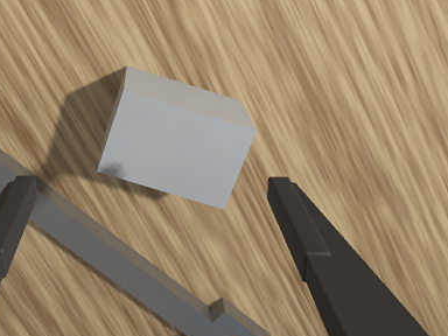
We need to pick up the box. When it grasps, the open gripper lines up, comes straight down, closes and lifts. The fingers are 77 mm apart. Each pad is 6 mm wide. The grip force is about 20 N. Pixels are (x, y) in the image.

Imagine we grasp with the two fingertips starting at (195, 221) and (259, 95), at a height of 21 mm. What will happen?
It's held firmly, and lifts cleanly.
